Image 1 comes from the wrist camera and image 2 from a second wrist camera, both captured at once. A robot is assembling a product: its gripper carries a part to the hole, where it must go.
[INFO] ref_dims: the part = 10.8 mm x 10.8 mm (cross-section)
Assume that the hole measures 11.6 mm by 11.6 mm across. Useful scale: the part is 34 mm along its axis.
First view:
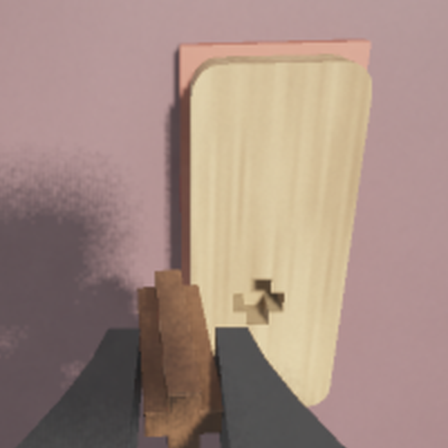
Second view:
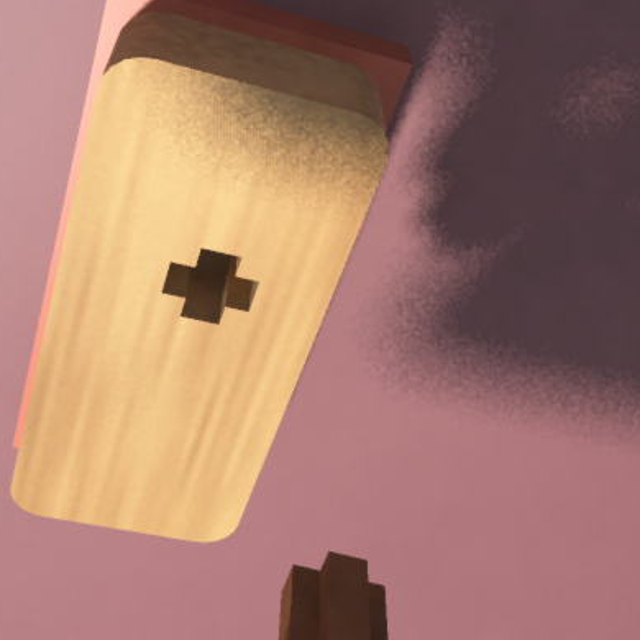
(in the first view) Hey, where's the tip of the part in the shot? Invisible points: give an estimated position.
(167,296)

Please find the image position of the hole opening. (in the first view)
(258,302)

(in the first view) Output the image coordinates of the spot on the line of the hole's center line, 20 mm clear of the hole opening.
(269,346)

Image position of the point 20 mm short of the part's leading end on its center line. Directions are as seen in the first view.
(176,362)

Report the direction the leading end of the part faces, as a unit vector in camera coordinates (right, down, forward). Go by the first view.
[-0.05, -0.60, 0.80]

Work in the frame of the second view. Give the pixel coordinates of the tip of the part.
(333,586)

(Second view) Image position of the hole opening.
(210,287)

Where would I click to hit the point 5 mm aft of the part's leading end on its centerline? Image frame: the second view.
(333,625)

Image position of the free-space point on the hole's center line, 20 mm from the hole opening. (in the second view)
(196,405)

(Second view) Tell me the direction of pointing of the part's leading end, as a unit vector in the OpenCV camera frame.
[0.00, -0.41, 0.91]

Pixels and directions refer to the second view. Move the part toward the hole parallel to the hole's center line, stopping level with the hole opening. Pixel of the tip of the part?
(324,400)

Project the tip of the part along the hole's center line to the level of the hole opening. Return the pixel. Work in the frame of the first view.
(169,239)

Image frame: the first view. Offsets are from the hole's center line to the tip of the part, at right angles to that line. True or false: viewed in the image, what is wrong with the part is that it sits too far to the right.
False

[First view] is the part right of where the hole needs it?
no

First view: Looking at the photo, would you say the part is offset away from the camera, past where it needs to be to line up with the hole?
No

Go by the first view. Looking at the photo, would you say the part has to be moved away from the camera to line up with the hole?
Yes

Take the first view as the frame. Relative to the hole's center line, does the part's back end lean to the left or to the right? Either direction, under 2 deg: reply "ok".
right

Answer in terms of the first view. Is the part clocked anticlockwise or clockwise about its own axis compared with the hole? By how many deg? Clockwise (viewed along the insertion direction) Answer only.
0 deg

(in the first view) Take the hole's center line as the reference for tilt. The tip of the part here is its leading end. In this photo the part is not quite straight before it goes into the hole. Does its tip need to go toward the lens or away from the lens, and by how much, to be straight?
Away from the lens, 6°

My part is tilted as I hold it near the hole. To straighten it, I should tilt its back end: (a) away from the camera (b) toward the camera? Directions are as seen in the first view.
b

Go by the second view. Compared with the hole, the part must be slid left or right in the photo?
Left
